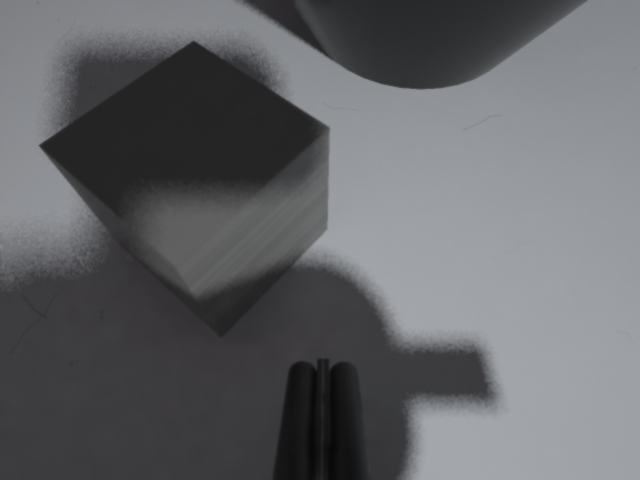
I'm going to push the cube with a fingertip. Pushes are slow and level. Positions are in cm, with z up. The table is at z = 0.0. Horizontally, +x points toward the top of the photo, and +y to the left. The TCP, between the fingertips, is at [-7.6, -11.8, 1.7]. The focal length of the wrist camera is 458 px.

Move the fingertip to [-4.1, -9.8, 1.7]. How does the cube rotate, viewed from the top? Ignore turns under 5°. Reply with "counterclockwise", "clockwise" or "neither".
neither

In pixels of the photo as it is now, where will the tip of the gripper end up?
[244, 241]

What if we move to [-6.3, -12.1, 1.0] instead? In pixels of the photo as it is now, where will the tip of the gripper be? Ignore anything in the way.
[331, 328]

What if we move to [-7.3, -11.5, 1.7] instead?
[306, 362]

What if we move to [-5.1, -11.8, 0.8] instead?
[322, 290]
